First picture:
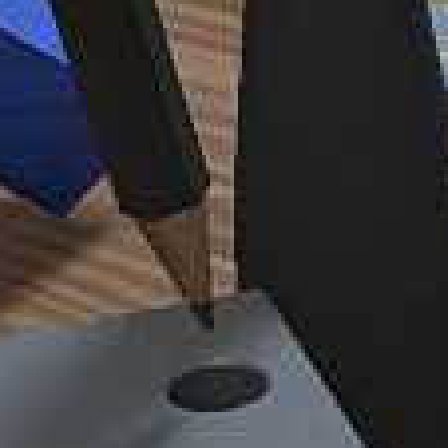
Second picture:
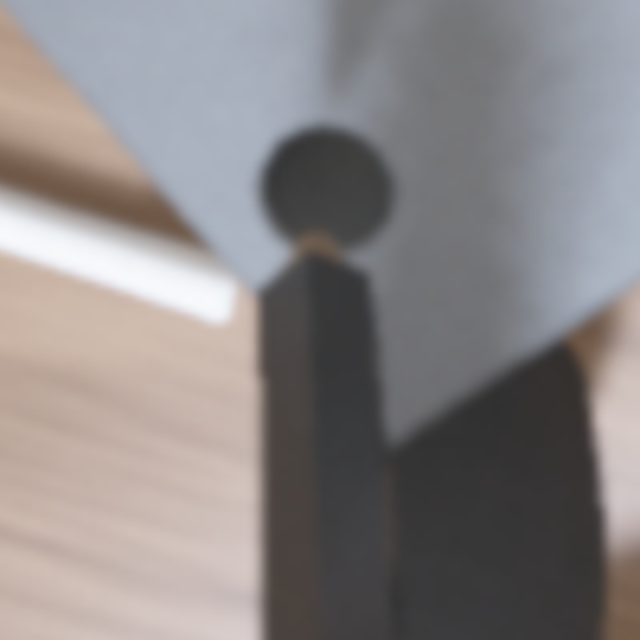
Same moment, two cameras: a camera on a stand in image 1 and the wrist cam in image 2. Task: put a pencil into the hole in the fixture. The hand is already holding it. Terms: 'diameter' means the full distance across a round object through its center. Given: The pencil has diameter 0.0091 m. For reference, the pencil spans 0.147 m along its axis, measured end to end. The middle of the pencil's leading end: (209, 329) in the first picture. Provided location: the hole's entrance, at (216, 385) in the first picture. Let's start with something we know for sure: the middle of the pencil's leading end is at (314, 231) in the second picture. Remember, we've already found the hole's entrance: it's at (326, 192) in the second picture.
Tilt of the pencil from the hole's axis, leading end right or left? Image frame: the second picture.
Left

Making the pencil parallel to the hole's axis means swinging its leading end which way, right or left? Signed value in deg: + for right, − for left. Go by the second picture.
7

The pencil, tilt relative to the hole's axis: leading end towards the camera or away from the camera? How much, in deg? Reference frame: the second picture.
7° away

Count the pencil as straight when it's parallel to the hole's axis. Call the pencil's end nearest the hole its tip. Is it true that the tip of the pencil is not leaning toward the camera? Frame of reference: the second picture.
Yes
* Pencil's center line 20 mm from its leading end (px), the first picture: (146, 138)
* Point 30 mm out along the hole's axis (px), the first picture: (180, 90)
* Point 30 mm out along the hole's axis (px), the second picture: (263, 396)
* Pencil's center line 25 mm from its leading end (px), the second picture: (320, 378)
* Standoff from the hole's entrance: 6 mm
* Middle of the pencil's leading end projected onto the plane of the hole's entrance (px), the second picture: (326, 192)
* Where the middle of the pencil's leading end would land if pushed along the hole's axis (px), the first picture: (216, 385)

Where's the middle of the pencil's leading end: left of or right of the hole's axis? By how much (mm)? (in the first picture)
0 mm
